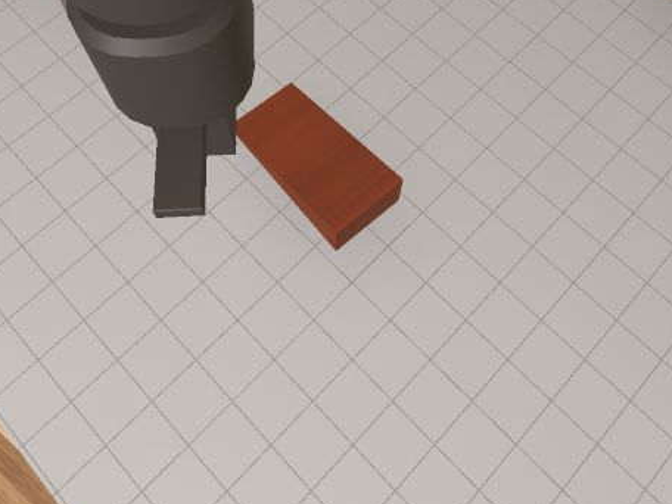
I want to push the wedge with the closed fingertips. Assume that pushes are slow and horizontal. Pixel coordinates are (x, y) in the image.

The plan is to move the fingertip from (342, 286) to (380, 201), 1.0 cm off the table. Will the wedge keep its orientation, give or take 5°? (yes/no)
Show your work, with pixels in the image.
In the image, it goes mostly up.
The center of mass is at (326, 172).
The push's line passes right of the center of mass.
Pushing up, right of the center of mass, turns it counterclockwise.
Answer: no
